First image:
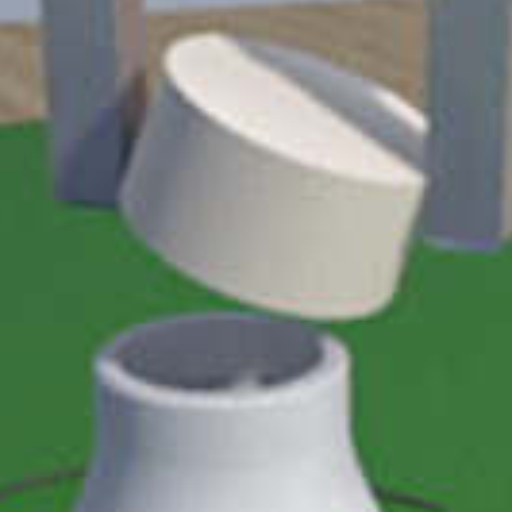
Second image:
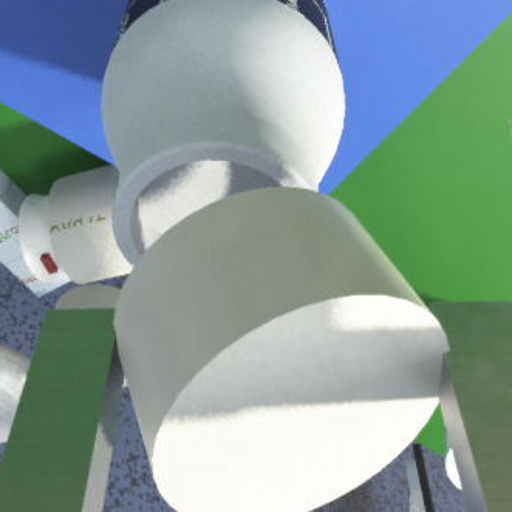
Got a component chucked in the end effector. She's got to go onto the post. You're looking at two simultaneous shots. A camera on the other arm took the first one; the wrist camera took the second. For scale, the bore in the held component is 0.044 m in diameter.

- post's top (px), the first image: (221, 353)
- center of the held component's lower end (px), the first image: (260, 239)
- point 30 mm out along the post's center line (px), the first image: (217, 183)
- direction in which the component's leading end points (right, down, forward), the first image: [-0.39, 0.82, 0.42]
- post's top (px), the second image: (215, 230)
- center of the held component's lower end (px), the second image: (246, 296)
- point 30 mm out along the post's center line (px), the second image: (209, 353)
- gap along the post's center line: 2.03 cm
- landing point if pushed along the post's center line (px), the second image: (245, 219)
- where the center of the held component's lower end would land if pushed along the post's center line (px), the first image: (261, 352)
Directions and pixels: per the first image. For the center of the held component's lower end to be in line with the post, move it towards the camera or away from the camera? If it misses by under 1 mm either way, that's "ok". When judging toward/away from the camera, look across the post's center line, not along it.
ok
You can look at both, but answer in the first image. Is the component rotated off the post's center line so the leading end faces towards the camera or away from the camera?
away
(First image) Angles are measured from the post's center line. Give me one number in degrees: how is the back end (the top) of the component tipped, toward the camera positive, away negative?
+9.2°
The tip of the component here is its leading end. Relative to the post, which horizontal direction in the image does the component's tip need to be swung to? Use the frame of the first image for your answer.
Right
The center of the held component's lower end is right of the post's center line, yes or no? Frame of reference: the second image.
yes
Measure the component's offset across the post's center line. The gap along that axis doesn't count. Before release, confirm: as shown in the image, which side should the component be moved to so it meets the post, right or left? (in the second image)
Left
